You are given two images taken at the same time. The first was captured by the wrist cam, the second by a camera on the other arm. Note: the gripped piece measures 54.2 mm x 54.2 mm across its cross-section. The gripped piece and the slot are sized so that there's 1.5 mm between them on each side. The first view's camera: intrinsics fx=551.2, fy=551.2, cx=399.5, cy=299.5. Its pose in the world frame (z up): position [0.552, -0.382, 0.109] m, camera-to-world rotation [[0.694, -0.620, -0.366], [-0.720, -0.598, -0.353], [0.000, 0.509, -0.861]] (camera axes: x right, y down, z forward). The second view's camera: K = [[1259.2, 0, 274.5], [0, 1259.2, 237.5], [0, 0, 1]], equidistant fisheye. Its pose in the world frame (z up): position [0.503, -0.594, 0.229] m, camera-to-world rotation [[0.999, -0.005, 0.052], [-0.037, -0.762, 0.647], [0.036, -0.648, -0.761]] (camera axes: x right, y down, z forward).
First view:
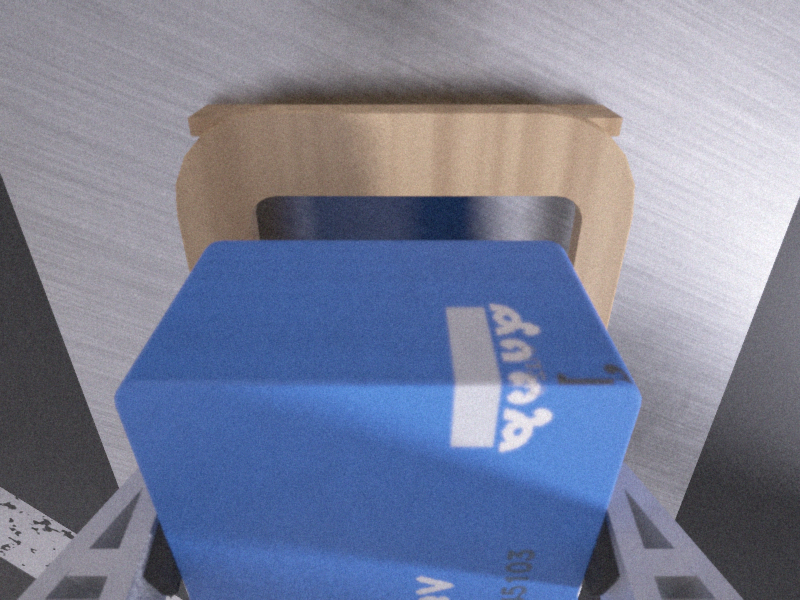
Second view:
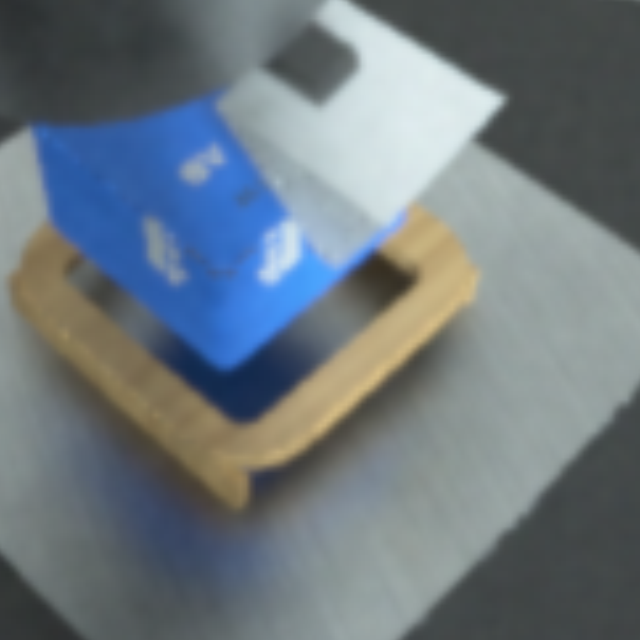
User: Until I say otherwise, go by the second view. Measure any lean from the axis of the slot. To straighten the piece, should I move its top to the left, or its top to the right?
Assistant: Top to the right
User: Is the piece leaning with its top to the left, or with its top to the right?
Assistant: Top to the left
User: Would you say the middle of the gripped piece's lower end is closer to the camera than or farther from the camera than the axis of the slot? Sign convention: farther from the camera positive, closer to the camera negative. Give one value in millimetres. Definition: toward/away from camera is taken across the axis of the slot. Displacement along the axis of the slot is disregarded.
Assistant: 4
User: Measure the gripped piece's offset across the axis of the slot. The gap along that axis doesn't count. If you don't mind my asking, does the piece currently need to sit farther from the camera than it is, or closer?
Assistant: closer
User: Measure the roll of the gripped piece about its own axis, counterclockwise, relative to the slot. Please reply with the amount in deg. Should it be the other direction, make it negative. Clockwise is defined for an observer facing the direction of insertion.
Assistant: 0
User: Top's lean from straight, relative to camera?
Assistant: 2° toward the camera.
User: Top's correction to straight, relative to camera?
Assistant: 2° away from the camera.
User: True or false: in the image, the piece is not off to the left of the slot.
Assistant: False
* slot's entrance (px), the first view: [414, 336]
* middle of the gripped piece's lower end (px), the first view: [386, 379]
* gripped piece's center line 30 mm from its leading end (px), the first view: [382, 535]
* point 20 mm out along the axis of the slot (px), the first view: [417, 406]
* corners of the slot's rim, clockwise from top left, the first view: [246, 196], [586, 196], [542, 443], [283, 443]
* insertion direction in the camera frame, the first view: [0.00, -0.51, 0.86]
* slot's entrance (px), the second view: [242, 272]
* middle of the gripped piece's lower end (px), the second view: [226, 218]
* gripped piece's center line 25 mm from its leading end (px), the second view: [223, 135]
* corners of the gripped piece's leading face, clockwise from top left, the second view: [43, 220], [228, 87], [411, 216], [225, 375]
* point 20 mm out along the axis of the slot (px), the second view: [244, 209]
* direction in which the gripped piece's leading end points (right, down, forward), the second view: [-0.01, 0.62, 0.78]
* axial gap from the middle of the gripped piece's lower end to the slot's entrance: 13 mm
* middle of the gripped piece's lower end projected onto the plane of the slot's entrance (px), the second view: [226, 258]
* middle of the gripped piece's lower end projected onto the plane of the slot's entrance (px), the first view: [388, 336]
